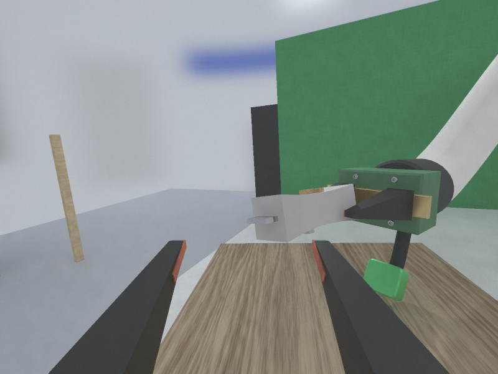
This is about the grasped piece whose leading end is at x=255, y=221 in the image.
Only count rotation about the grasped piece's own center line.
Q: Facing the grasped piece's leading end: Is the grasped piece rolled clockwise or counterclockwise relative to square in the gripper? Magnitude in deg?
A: Counterclockwise, 12°
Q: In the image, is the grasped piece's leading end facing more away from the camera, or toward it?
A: Toward
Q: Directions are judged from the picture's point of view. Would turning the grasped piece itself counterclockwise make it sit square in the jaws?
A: No
